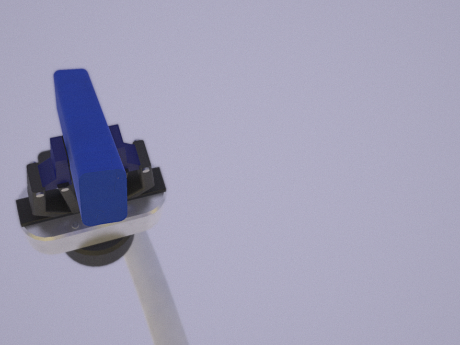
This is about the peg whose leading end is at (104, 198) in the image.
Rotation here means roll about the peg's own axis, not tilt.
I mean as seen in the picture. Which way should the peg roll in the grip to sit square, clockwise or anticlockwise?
Anticlockwise
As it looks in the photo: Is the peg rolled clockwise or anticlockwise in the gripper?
Clockwise
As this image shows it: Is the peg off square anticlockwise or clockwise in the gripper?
Clockwise
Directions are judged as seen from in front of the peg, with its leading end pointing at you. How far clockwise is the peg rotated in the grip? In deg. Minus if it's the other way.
6
